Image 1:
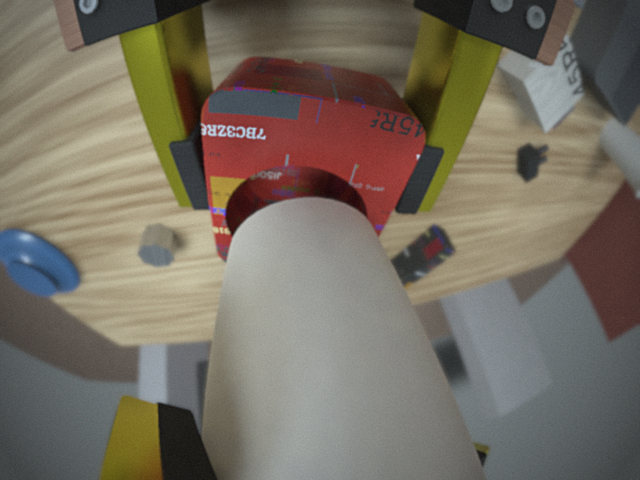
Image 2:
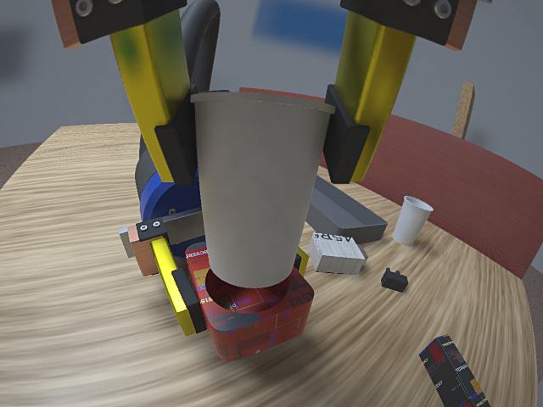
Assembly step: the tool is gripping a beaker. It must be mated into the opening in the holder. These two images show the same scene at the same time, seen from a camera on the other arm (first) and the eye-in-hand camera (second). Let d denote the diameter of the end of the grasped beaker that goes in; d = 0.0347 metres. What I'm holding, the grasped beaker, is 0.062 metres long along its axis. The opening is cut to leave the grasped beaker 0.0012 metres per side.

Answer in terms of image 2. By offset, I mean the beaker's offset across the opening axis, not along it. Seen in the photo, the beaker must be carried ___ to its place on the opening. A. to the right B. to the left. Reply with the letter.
B
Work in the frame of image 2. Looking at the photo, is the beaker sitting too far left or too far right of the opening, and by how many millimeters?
Too far right, 1.9 mm
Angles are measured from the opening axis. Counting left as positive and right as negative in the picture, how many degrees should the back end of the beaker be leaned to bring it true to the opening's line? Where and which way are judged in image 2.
2.9°
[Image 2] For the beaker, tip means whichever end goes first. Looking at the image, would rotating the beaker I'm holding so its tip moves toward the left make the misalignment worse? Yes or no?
Yes
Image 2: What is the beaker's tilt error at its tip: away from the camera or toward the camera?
The tip is off by 6.8° toward the camera.
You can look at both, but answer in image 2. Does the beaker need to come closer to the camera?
Yes.
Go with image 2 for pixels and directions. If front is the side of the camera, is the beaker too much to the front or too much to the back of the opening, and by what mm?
Too much to the back, 1.1 mm.
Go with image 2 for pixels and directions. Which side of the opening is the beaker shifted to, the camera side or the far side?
The far side, 1.1 mm.
